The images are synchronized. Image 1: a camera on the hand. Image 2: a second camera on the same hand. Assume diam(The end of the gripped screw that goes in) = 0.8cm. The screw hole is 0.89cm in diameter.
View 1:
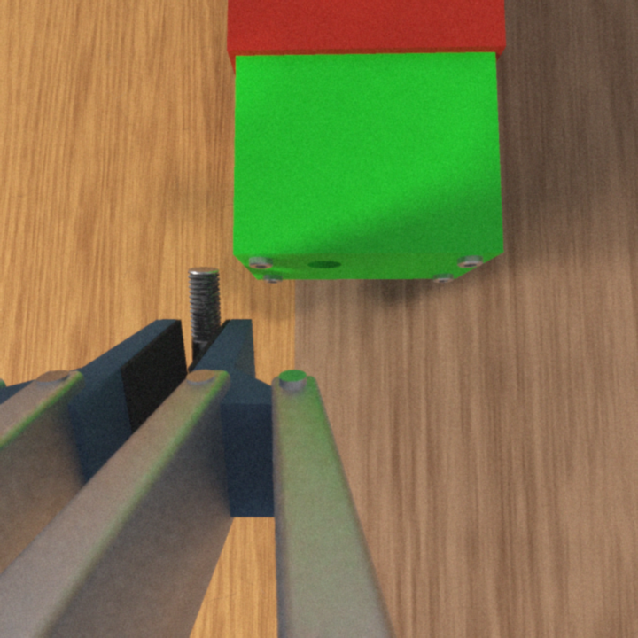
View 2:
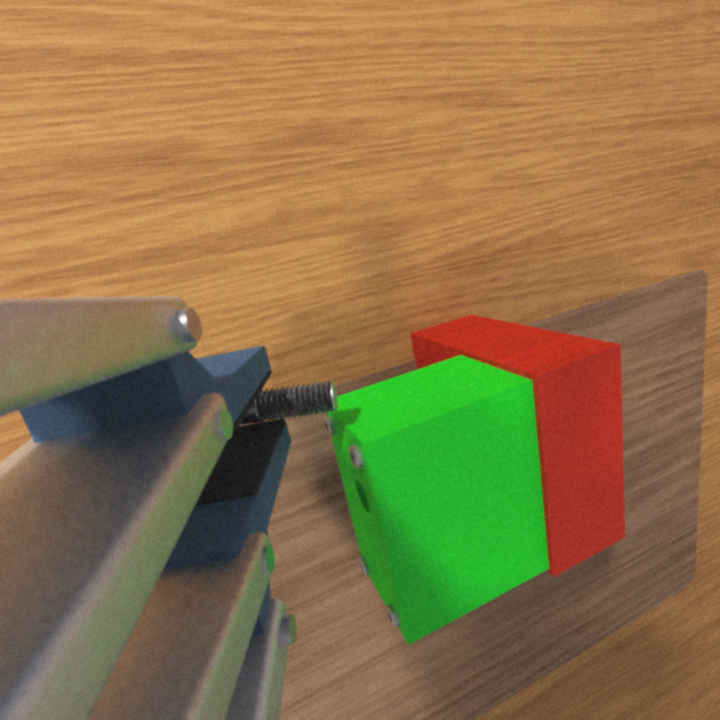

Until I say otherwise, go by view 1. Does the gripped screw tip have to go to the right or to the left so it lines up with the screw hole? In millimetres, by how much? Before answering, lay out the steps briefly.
Tip at [203, 269], screw hole at [324, 264]
Gap along the axis ≈ 1.5 mm
Pushed straight in, it lands at [203, 263]
Its miss has a component of 120.6 px to the left
Scale that way ≈ 3.97 px/mm
Offset = 120.6 / 3.97 = 30.4 mm
Answer: 30.4 mm right
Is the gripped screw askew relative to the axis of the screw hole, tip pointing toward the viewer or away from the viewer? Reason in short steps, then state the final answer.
If it were straight, the gripped screw would be seen about 79° from end-on
It's seen about 100° from end-on
Its back end leans 100 - 79 = 21° away from the viewer, so its tip points toward the viewer
Answer: Toward
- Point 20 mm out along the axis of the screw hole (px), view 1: [324, 342]
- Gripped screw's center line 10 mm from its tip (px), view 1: [205, 307]
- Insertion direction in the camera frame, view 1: [0.00, -1.00, 0.08]
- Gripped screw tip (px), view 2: [335, 395]
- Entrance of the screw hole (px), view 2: [362, 496]
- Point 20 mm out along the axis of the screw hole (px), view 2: [289, 526]
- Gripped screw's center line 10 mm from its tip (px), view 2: [293, 401]
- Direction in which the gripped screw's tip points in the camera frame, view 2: [0.99, -0.14, -0.05]
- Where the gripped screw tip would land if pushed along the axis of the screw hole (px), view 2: [341, 393]
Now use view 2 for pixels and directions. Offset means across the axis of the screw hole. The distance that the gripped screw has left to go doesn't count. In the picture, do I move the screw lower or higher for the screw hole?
Move it lower in the picture.
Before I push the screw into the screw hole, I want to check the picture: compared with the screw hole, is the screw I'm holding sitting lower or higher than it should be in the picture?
higher
